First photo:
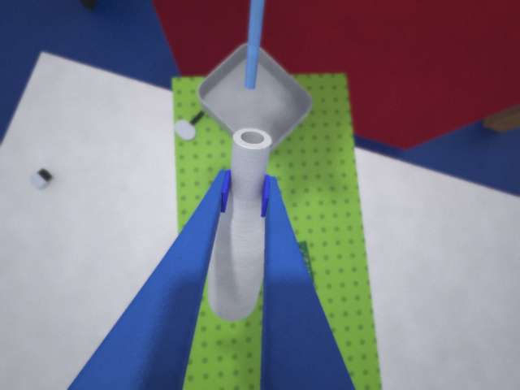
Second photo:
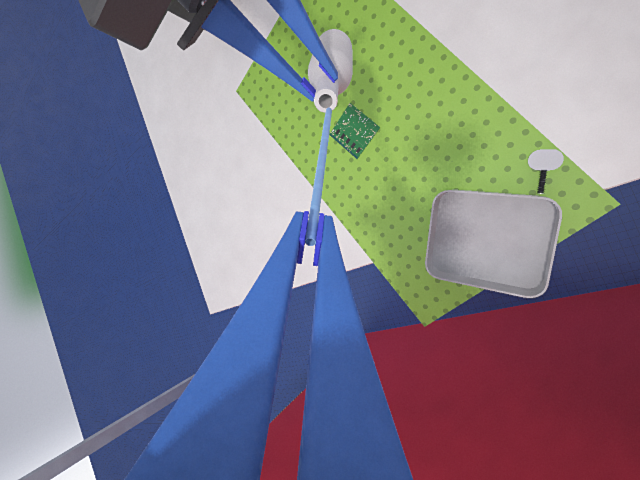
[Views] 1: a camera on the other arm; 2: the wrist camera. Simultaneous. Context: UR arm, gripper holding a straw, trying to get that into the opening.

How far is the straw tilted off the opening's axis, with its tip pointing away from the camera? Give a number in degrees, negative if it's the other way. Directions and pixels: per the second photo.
+1
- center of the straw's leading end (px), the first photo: (249, 87)
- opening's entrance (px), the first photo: (252, 137)
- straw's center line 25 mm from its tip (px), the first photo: (257, 8)
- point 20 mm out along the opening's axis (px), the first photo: (258, 91)
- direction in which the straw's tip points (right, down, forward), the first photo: [-0.11, 0.73, 0.67]
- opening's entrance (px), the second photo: (325, 101)
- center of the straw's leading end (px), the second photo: (328, 110)
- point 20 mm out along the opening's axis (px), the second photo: (323, 112)
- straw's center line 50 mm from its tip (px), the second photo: (324, 144)
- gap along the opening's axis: 20.7 mm
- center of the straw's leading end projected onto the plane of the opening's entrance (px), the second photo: (330, 99)
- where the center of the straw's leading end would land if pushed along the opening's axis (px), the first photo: (245, 134)
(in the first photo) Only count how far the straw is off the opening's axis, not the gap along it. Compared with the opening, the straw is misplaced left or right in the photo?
Left
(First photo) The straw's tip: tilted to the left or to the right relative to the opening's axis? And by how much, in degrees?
right, 1 degree
